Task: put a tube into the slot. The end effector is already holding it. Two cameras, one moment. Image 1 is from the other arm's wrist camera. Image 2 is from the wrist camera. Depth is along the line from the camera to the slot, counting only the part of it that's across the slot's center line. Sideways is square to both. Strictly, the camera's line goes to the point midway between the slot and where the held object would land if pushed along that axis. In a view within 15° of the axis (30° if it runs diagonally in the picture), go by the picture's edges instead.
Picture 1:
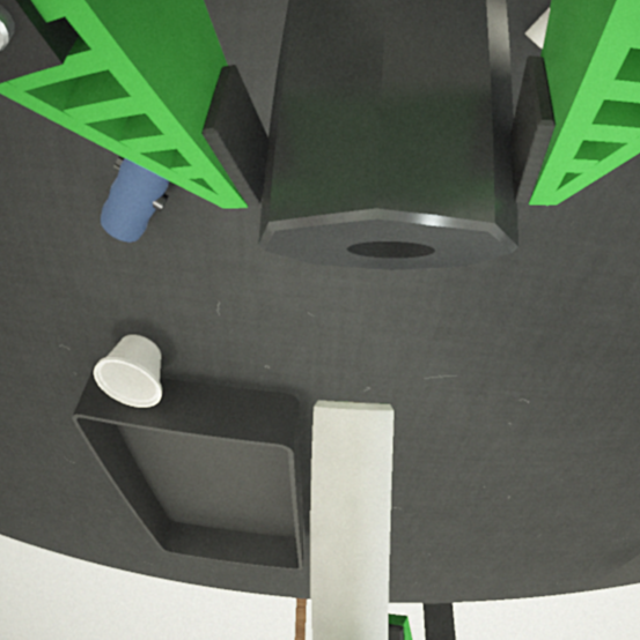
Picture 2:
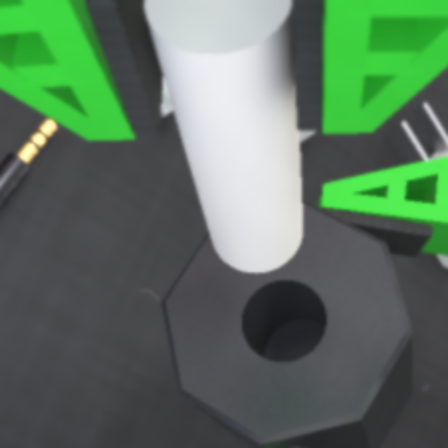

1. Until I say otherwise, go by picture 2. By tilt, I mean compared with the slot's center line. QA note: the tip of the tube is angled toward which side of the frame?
Left

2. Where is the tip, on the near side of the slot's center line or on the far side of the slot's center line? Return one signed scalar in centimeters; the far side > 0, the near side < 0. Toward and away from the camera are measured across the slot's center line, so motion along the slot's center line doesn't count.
+0.54

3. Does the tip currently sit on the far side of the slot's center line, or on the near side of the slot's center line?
far side
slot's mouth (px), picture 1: (391, 250)
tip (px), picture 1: (354, 402)
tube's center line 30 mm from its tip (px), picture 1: (349, 580)
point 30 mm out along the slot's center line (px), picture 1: (389, 439)
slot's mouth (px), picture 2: (283, 320)
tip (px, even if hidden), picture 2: (257, 232)
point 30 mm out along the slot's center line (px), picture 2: (251, 257)
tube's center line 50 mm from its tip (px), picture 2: (221, 12)
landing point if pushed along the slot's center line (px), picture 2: (282, 287)
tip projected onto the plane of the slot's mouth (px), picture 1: (356, 251)
